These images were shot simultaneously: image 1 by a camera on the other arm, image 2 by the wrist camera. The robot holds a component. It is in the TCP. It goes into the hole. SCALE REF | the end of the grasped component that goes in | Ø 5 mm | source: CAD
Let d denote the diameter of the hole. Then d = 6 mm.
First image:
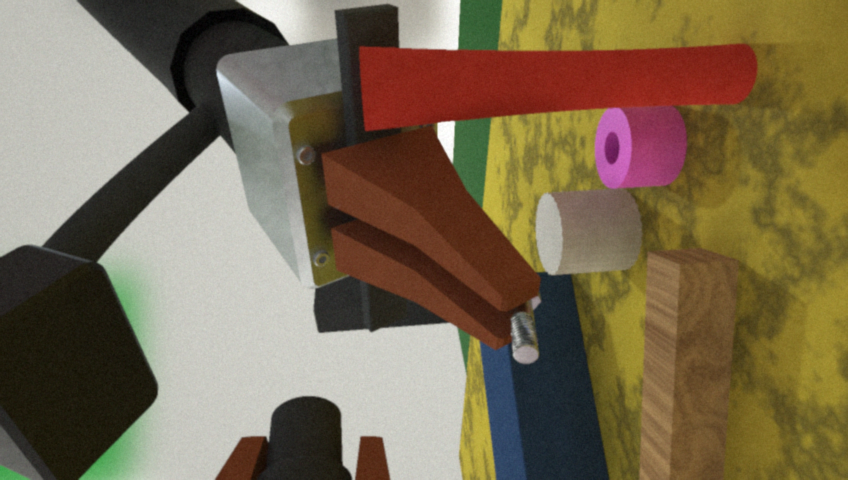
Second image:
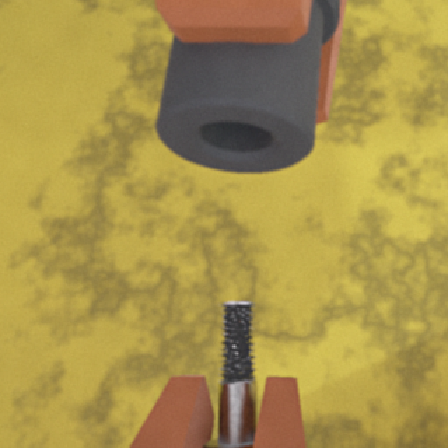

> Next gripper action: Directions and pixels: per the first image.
Tilt the component's back end 14° left and 5° toward the camera, pivoting on its tip. Move the component 42.9 mm left and 2.7 mm away from the camera. Then slide it straight in.
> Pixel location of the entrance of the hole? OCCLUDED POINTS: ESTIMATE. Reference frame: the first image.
(306, 416)
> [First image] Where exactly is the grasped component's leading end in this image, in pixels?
(526, 355)
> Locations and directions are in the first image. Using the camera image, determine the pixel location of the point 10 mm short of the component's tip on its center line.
(522, 320)
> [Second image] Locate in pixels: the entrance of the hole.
(236, 142)
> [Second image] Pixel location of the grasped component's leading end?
(238, 301)
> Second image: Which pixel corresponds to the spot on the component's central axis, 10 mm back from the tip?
(237, 382)
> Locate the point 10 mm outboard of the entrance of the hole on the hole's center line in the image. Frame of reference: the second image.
(220, 262)
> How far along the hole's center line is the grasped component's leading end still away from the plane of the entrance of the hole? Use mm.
1.7 mm
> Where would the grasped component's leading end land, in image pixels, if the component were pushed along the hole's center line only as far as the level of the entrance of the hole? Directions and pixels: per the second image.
(239, 288)
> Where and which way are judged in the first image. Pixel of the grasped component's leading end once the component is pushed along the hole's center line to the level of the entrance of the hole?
(529, 362)
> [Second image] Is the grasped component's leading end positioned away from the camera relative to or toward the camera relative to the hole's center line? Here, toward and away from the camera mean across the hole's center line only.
away
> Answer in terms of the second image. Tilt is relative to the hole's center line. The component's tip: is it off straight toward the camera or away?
Toward, by 13°.
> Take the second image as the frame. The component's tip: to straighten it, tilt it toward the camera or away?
Away, by 13°.
